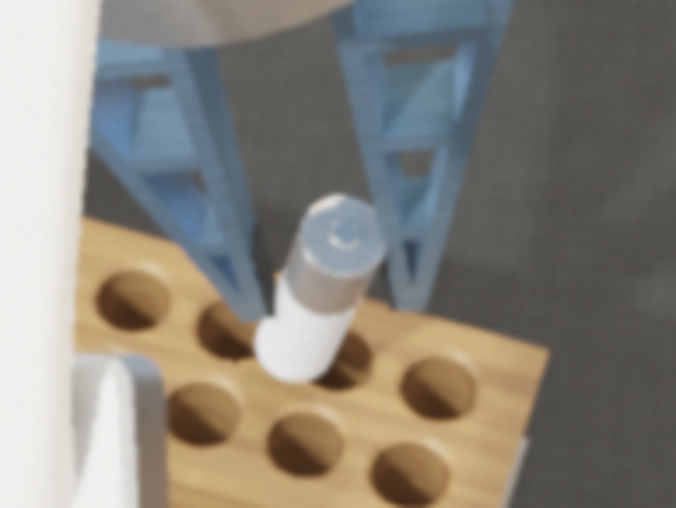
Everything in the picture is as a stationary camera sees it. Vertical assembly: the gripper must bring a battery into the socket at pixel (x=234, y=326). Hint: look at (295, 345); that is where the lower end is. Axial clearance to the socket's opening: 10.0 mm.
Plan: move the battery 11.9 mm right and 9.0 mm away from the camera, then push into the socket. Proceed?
No. That move goes the wrong way. Tilt the battery's upper end 5° left and 12° away from the camera, pivoting on its lower end. Move the battery 11.9 mm left and 9.0 mm away from the camera. Then slide it straight in.
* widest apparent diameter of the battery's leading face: 77 px
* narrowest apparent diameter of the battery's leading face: 71 px
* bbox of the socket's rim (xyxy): [195, 294, 272, 358]
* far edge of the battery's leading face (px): (302, 310)
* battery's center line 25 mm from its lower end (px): (318, 293)
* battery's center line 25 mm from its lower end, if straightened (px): (311, 265)
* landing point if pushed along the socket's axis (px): (288, 375)
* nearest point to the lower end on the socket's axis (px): (239, 295)
